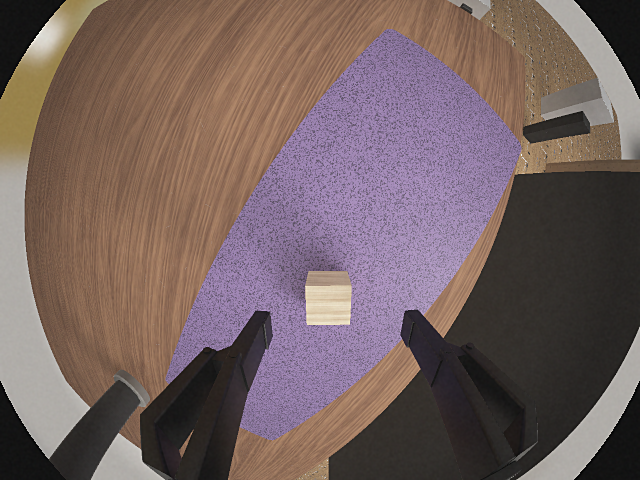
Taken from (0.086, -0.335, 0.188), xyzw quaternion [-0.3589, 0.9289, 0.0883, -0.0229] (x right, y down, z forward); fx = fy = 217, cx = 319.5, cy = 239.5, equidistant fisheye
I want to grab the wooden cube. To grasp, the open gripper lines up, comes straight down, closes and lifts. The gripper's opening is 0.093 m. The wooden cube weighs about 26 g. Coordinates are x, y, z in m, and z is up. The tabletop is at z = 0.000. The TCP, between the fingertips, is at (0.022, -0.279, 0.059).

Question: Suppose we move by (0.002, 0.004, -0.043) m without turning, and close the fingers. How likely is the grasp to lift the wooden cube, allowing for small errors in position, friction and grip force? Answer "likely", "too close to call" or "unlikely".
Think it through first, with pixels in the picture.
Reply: Open fingertips: (278, 299) and (382, 300)
Their height above the table: 0.016 m
Way in: clear.
The fingers overlap it by 0.019 m from their tips.
Width at the pads: 0.034 m
Once gripped, the pads press on it head-on.
Weight: about 26 g
Center of mass: (328, 296), 0.005 m horizontally from the middle of where it's gripped
The pads can hold that.
Answer: likely

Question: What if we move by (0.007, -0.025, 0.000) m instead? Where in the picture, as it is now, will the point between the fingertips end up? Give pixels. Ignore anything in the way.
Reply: (357, 295)

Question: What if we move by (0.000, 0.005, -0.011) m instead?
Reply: (332, 322)

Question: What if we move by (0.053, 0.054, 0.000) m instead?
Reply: (234, 326)
